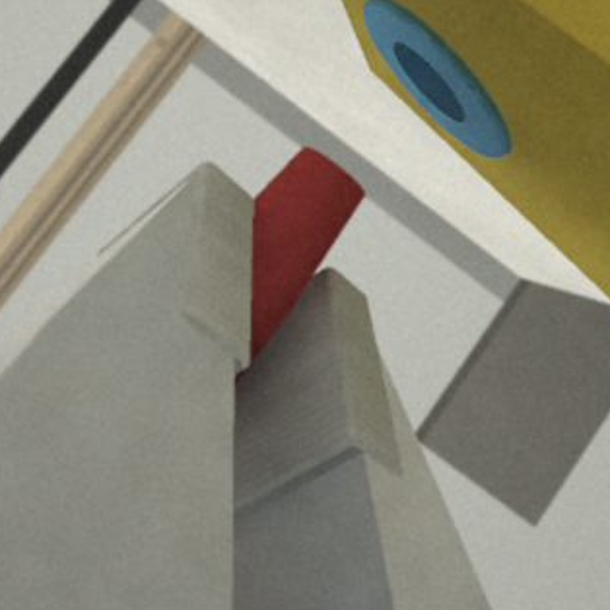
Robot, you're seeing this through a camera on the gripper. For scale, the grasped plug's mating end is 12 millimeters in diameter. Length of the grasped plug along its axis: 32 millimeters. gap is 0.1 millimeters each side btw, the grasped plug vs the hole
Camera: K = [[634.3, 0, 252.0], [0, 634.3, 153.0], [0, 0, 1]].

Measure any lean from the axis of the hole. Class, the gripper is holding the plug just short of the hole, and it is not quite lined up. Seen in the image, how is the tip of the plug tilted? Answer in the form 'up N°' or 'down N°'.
up 11°
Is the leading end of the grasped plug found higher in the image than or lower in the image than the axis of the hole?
lower
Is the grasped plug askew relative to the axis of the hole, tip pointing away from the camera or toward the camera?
away
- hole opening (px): (428, 82)
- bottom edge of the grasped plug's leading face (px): (364, 196)
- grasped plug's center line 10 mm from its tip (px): (281, 237)
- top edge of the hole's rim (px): (393, 43)
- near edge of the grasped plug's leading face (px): (339, 165)
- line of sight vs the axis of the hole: 77 degrees
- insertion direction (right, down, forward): [0.76, -0.64, -0.04]
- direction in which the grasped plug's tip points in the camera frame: [0.63, -0.77, 0.13]
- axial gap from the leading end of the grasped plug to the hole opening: 15.2 mm
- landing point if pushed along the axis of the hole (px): (432, 88)
